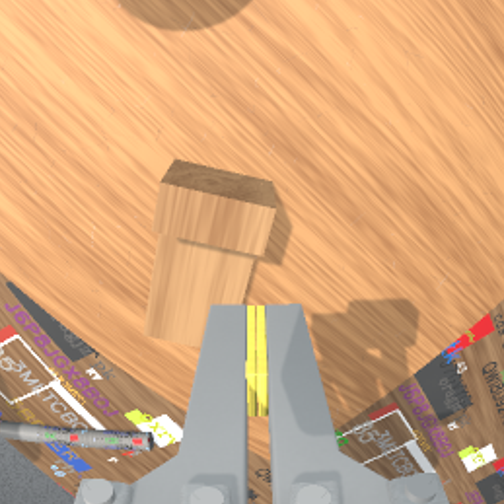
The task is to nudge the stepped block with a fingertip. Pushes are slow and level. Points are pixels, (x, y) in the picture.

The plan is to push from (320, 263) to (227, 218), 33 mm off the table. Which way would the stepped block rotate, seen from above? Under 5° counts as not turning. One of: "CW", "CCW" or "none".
CCW
